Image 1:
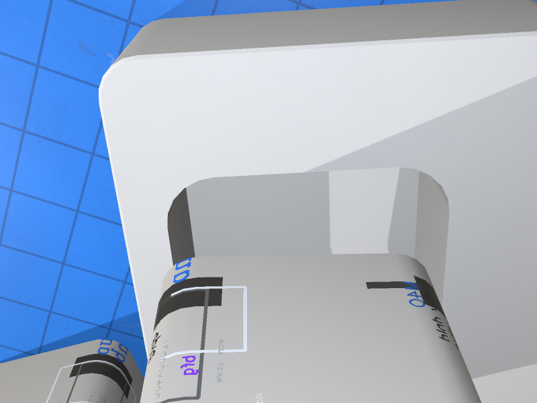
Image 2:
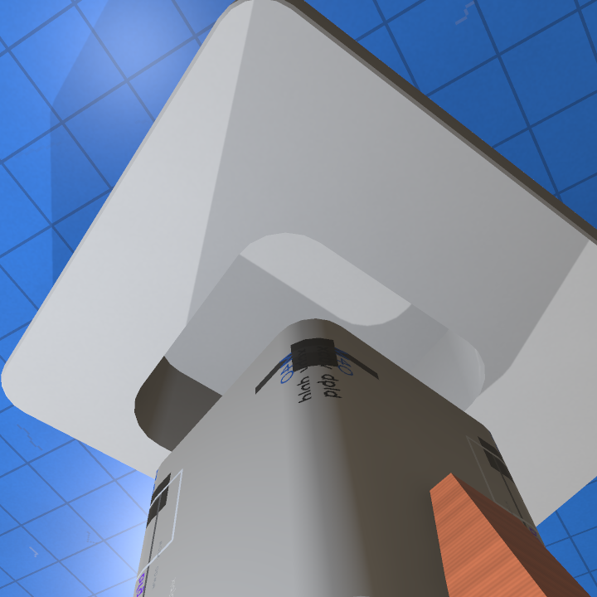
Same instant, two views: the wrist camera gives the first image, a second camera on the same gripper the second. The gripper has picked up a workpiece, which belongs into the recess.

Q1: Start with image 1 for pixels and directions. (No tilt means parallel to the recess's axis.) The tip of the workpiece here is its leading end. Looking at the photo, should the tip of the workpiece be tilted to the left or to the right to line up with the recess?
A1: To the right.

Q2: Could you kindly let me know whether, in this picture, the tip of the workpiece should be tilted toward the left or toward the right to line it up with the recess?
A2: The tip should be tilted toward the right.

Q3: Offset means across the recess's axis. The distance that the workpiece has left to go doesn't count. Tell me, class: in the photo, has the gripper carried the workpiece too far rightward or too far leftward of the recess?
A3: It has carried it too far leftward.

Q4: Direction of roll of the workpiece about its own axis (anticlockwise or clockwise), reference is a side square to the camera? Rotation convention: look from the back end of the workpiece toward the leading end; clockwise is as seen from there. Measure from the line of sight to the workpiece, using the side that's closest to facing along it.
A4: Clockwise

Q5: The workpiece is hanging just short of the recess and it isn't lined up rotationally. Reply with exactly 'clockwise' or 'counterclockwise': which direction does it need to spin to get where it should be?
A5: counterclockwise

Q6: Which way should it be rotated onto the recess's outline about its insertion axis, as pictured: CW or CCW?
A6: CCW

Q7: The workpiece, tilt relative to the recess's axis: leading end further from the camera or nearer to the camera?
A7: Nearer

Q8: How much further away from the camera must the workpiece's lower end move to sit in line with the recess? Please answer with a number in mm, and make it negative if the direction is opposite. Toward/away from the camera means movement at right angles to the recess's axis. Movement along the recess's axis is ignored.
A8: -6

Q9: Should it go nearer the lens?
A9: Yes
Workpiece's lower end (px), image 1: x=294, y=356
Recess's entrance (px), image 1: x=310, y=292
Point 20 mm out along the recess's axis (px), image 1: x=317, y=363
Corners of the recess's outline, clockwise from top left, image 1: x=160, y=180, x=453, y=164, x=435, y=387, x=193, y=398
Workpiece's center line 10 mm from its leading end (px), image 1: x=298, y=397
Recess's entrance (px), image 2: x=307, y=395
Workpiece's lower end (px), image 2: x=324, y=464
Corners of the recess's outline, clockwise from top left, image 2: x=271, y=210, x=508, y=368, x=334, y=538, x=115, y=421
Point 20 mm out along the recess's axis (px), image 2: x=308, y=471
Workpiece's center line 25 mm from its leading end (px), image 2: x=340, y=585
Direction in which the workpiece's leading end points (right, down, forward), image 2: [-0.06, -0.46, 0.89]
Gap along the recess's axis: 11 mm
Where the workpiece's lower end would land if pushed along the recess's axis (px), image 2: x=322, y=425
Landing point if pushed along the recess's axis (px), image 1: x=292, y=319

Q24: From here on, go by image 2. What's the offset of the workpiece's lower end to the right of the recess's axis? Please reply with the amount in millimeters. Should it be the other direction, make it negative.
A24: 3

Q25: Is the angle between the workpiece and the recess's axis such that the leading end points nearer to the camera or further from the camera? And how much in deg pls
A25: Nearer, 0.4°
